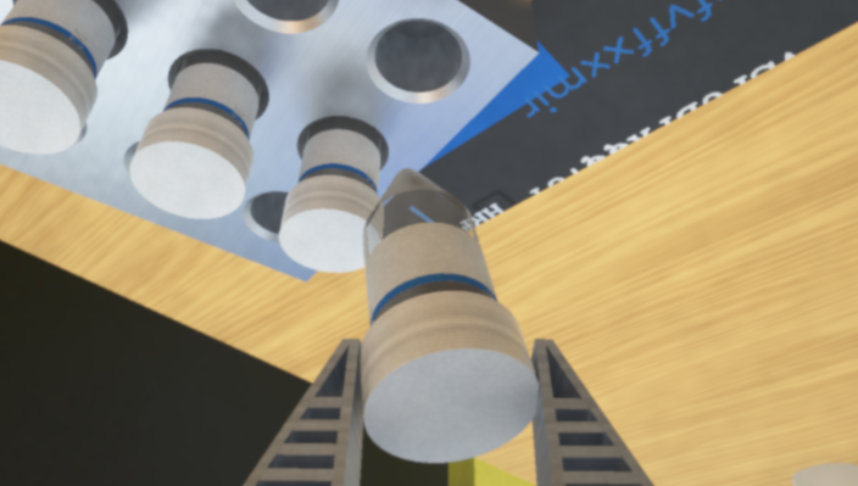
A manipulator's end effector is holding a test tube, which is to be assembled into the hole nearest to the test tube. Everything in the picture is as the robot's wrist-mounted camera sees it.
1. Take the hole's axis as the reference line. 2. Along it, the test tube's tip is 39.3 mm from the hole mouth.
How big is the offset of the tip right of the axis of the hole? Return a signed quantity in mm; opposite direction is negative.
-1.4
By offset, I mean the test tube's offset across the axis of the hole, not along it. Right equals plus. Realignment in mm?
1.4 mm
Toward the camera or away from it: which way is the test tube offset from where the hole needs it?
Away
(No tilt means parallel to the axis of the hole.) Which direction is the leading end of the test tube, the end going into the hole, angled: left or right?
left
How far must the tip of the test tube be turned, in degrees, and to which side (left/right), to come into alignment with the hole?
8 degrees, right
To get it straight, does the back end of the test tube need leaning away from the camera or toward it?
Away from the camera
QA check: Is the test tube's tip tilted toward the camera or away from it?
The tip is tilted 13° away from the camera.
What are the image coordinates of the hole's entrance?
(418, 63)
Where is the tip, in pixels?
(407, 178)
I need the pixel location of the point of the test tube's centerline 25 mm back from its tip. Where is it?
(422, 254)
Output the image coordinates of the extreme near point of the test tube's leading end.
(407, 168)
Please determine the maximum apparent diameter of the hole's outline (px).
88
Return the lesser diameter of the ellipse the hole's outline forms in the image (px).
72
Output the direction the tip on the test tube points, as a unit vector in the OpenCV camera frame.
[-0.12, -0.59, 0.80]
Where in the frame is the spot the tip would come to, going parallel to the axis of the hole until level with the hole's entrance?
(412, 65)
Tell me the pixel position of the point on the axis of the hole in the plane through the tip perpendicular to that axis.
(414, 176)
